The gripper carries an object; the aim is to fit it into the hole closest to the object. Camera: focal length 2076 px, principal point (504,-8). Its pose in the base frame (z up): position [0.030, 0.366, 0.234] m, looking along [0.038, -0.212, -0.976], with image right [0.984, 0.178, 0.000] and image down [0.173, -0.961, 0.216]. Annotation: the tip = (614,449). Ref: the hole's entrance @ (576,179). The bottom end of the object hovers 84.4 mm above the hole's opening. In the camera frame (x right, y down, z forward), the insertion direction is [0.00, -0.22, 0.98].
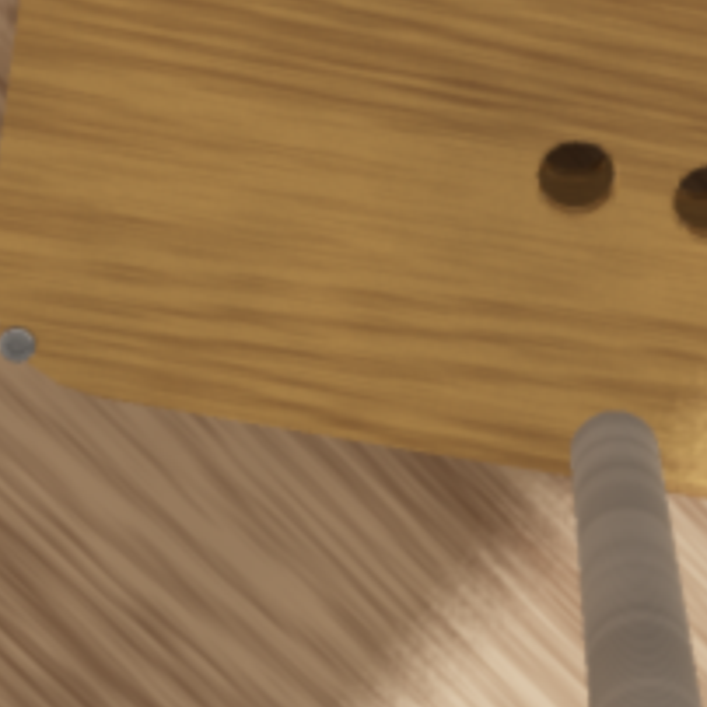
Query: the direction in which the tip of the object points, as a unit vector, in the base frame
[0.00, 0.00, -1.00]
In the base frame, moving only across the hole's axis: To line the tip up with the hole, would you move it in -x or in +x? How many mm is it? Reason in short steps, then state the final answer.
Move right ≈ -0.6 mm, along [0.96, 0.29, 0.00]
Move away from the camera ≈ 3.4 mm, along [0.29, -0.96, 0.00]
x: -0.6 × 0.96 + 3.4 × 0.29 = 0.4 mm
Answer: +x, 0.4 mm
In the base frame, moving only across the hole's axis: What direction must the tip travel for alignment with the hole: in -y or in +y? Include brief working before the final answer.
Move right ≈ -0.6 mm, along [0.96, 0.29, 0.00]
Move away from the camera ≈ 3.4 mm, along [0.29, -0.96, 0.00]
y: -0.6 × 0.29 + 3.4 × -0.96 = -3.4 mm
Answer: -y
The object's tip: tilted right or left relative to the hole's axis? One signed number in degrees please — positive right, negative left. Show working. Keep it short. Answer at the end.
Tip at (614,449)
30 mm back along its center line: (636,638)
If it were straight, that would be at (636,638)
The difference has a component of 0.0 px left
At about 14.58 px/mm, that's 0.0 / 14.58 = 0.0 mm
Its tail end leans asin(0.0 / 30) = 0° that way
Answer: 0
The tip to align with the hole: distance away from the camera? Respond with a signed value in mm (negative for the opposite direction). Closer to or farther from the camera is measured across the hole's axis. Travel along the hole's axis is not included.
3.4
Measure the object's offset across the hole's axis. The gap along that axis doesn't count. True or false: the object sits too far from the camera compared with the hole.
False
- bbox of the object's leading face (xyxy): [575, 413, 652, 485]
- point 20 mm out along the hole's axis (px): (582,233)
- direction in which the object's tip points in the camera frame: [0.00, -0.22, 0.98]
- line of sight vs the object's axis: 25°
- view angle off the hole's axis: 18°
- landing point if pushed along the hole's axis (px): (578,153)
